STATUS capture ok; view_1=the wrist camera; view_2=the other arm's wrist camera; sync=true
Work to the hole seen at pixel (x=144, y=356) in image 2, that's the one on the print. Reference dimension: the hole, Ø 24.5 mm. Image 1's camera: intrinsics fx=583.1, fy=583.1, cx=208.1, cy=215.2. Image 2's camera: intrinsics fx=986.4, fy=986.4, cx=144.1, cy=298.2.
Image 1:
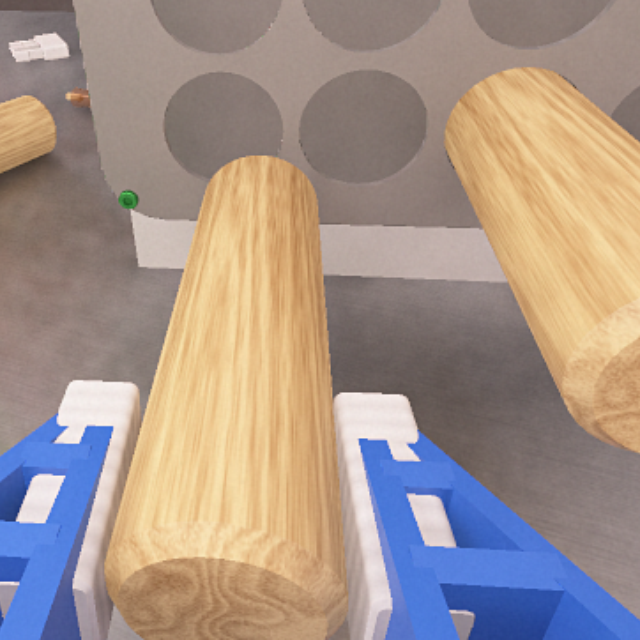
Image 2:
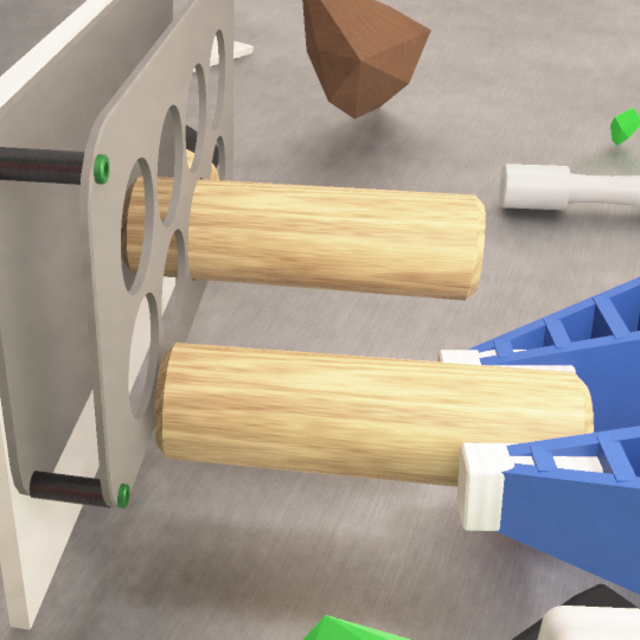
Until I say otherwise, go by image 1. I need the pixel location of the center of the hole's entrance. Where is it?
(222, 131)

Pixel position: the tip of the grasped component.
(260, 202)

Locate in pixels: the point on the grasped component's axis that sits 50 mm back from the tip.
(243, 377)

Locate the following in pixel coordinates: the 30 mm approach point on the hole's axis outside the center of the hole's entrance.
(197, 203)

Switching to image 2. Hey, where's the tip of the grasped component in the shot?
(163, 399)

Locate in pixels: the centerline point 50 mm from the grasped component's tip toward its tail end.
(414, 421)

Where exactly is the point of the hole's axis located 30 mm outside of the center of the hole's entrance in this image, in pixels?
(302, 371)

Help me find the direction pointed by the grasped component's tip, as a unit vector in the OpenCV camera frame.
[-0.98, -0.06, 0.19]

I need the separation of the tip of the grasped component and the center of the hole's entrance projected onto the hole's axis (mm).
1.6 mm

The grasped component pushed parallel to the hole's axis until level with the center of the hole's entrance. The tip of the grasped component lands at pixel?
(156, 398)

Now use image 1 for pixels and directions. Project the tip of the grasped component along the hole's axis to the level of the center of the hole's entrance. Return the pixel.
(260, 199)

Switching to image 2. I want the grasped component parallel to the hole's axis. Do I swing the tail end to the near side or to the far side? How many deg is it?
near side, 1.5 degrees

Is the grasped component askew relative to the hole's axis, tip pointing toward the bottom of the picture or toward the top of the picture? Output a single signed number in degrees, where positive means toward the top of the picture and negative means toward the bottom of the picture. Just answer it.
-1.2

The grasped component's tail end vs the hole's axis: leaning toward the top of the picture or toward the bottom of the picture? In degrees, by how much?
up, 1.2 degrees

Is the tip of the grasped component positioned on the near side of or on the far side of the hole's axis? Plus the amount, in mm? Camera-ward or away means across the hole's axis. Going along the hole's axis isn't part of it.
far side, 15.2 mm

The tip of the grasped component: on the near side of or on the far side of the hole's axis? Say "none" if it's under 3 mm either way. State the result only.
far side

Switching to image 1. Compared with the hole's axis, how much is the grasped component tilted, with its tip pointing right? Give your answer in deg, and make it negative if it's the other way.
-1.8
